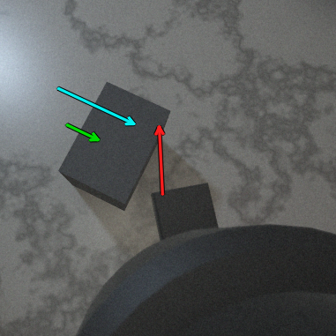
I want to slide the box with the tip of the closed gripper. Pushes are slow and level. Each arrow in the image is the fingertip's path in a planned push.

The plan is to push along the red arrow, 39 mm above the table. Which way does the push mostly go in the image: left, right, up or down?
up

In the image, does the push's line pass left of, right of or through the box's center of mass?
Right of it

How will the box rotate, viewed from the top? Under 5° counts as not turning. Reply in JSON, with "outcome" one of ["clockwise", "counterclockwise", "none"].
{"outcome": "counterclockwise"}
